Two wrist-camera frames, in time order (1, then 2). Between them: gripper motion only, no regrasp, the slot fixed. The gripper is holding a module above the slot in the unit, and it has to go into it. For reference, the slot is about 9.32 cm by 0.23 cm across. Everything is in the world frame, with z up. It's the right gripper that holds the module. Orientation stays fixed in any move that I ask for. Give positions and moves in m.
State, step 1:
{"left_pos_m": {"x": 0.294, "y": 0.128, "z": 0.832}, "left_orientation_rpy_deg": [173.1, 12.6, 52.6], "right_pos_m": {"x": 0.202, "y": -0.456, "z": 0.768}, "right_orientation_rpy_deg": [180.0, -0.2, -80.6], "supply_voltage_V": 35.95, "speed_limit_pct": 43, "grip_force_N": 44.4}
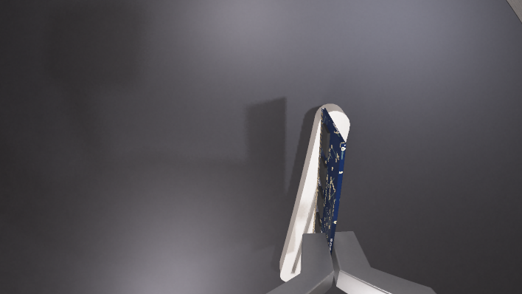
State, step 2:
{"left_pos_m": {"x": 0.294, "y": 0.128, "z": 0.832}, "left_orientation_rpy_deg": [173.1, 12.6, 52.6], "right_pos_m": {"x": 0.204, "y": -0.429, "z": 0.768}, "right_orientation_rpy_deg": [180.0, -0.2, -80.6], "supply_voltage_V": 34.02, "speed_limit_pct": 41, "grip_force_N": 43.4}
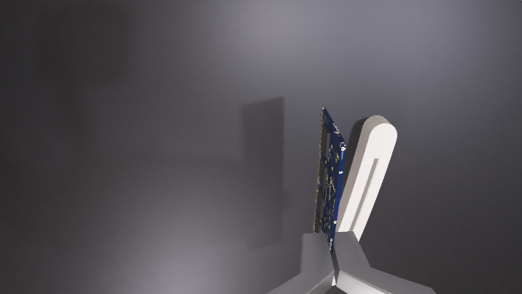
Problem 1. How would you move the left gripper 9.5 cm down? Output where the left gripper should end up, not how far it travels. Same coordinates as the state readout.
{"x": 0.294, "y": 0.128, "z": 0.737}
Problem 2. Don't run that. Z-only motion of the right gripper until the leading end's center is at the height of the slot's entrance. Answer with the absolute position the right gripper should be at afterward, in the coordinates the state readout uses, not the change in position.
{"x": 0.204, "y": -0.429, "z": 0.751}
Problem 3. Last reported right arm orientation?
[180.0, -0.2, -80.6]
